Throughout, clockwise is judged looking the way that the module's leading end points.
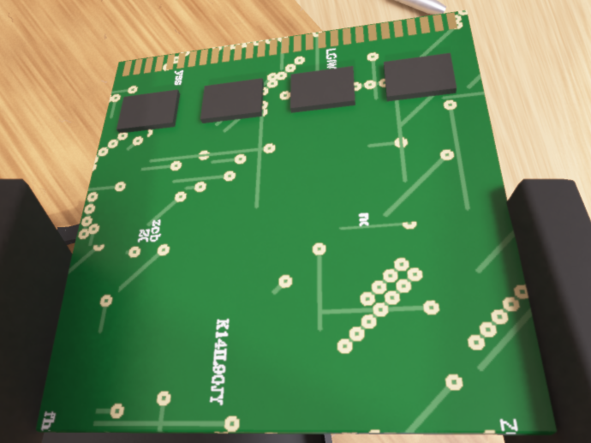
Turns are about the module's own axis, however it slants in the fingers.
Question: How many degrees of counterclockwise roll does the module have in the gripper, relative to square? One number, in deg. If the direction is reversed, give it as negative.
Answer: 12
